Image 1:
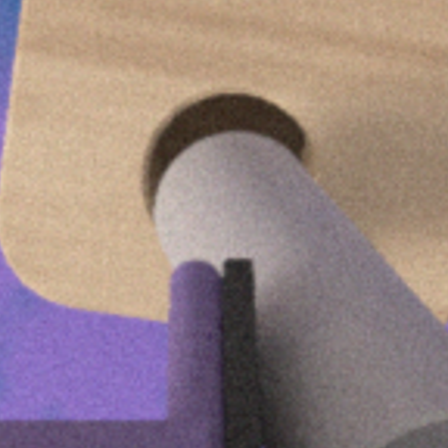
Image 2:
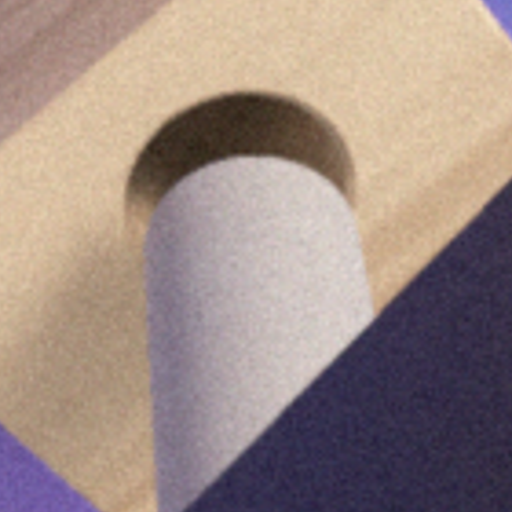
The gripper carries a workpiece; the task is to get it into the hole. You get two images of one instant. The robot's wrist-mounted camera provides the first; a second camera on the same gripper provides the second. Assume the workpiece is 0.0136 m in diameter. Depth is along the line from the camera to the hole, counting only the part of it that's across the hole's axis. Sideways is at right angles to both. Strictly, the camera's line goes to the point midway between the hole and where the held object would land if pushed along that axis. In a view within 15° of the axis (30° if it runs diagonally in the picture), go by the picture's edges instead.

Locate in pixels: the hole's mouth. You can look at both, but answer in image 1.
(233, 179)
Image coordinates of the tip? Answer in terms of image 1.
(234, 211)
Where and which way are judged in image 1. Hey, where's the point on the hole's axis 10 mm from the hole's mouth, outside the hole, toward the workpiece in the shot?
(234, 198)
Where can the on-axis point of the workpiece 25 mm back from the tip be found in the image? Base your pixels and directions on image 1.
(293, 299)
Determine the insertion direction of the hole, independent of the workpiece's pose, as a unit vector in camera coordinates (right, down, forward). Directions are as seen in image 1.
[0.02, -0.25, 0.97]
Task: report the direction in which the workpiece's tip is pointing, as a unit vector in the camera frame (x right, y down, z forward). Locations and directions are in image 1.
[-0.14, -0.32, 0.94]
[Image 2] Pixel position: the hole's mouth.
(237, 202)
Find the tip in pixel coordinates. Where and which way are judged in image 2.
(251, 250)
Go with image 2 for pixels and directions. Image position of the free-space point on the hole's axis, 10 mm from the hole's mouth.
(273, 277)
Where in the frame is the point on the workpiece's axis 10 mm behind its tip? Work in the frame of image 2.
(262, 342)
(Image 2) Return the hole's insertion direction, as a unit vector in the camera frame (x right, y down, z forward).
[-0.25, -0.56, 0.79]
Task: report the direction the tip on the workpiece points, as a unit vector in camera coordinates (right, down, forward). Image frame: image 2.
[-0.08, -0.62, 0.78]
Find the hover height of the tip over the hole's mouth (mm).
8
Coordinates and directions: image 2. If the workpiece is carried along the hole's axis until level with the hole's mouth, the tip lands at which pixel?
(223, 191)
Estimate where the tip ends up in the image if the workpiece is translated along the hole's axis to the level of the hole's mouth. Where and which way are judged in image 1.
(232, 194)
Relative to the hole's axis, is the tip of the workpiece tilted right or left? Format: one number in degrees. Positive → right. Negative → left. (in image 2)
10
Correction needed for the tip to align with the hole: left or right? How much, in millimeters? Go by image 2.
1 mm right
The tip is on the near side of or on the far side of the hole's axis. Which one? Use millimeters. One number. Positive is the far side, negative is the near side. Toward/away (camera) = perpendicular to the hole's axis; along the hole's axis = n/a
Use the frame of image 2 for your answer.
-1
